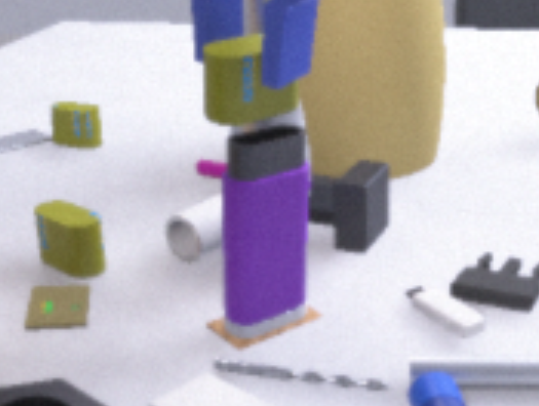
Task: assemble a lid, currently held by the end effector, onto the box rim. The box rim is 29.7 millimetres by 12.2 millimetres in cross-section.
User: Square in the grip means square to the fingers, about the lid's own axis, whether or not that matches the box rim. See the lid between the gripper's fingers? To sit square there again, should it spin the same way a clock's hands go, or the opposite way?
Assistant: It should spin the opposite way to a clock's hands, by 17.1°.
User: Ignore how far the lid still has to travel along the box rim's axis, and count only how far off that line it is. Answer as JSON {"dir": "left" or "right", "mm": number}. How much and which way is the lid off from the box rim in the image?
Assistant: {"dir": "left", "mm": 5.2}
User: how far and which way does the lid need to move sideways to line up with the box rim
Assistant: 5.2 mm right
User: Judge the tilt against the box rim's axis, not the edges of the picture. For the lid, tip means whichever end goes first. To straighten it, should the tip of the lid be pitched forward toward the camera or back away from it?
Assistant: The tip should be pitched forward toward the camera.
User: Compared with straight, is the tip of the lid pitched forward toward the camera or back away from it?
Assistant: The tip is pitched back away from the camera.
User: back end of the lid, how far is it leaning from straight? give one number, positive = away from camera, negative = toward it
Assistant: -2.8°
